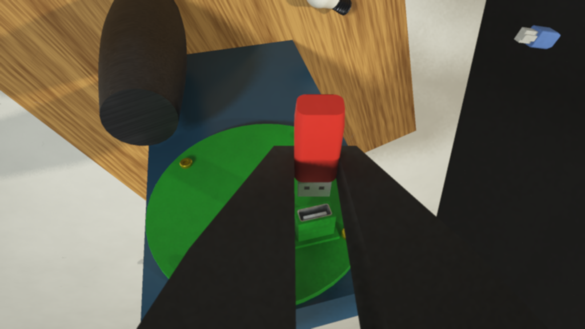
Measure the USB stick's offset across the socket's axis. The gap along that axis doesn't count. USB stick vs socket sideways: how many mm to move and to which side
1.0 mm, right
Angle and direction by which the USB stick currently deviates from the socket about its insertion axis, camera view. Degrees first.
14° clockwise
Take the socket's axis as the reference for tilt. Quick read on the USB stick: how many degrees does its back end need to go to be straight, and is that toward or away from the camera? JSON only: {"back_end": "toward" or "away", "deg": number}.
{"back_end": "away", "deg": 3}
